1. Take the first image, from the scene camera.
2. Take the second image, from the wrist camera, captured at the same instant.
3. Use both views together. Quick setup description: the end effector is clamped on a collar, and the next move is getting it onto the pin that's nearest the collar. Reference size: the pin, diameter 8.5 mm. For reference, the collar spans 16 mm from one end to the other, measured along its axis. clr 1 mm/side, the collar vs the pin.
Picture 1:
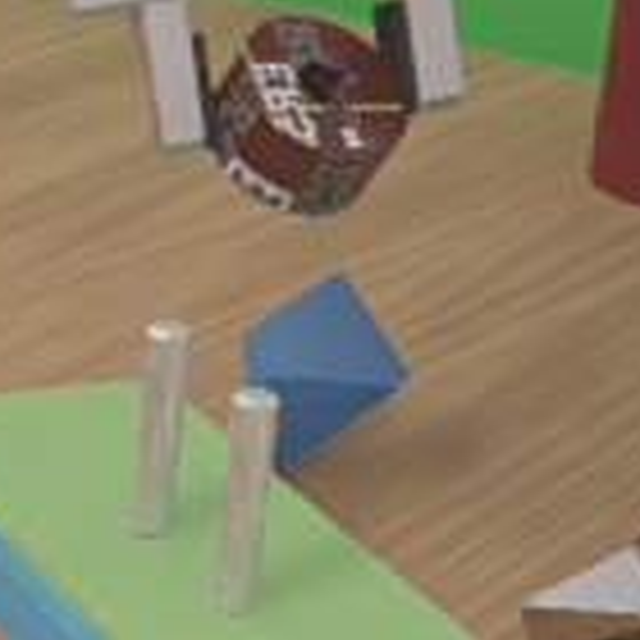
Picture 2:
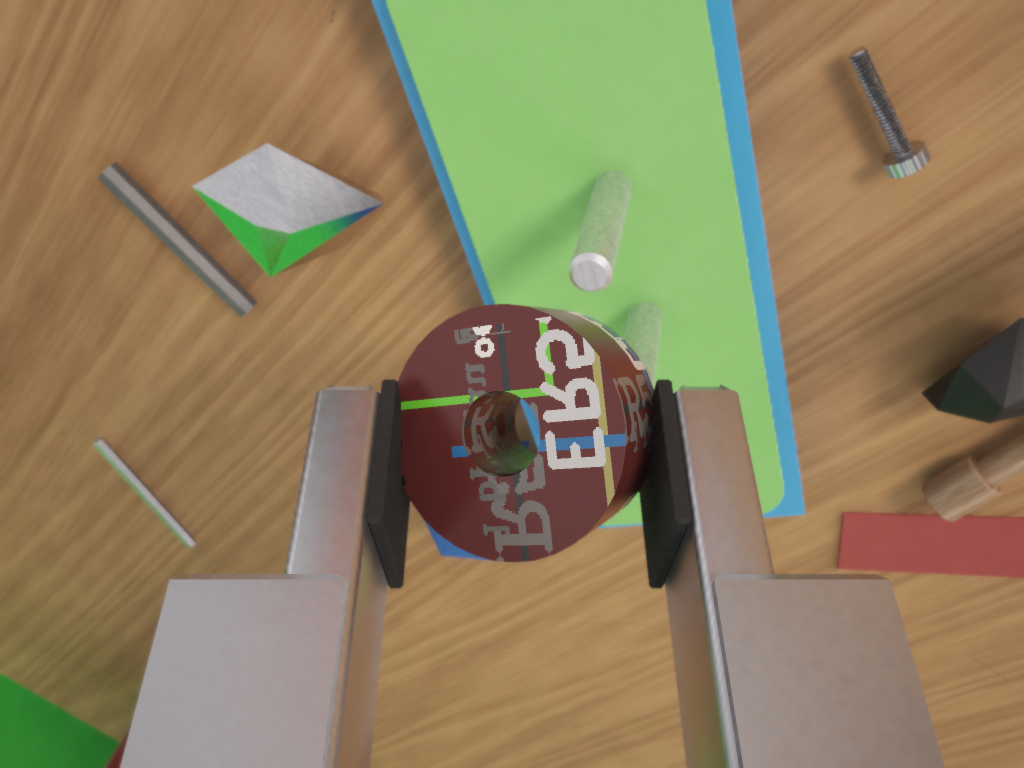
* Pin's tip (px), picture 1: (256, 394)
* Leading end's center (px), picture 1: (285, 146)
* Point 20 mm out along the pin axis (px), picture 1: (267, 292)
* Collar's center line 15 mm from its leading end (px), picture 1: (322, 90)
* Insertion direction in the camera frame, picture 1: [-0.05, 0.91, 0.42]
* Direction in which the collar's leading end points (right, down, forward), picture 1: [-0.31, 0.53, 0.79]
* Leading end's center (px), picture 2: (549, 421)
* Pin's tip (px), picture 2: (589, 275)
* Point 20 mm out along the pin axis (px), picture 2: (574, 331)
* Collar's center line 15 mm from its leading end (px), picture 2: (504, 432)
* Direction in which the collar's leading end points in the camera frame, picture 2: [0.41, -0.05, 0.91]
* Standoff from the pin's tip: 48.6 mm
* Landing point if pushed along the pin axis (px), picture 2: (592, 260)
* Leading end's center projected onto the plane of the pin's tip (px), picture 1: (257, 401)
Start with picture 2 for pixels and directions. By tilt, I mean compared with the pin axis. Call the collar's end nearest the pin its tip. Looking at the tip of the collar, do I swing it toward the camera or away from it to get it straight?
Toward
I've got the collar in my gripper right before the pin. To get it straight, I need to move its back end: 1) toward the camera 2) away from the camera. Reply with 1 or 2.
2
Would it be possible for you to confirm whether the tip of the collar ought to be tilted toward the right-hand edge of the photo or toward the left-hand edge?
It ought to be tilted toward the left-hand edge.
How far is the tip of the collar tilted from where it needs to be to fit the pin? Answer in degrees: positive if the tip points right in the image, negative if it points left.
+19°
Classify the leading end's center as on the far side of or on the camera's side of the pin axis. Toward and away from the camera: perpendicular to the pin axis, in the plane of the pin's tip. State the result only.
Camera's side
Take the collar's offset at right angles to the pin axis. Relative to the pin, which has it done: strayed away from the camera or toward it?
toward
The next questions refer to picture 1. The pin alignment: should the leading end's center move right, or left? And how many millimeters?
Left, 0.3 mm
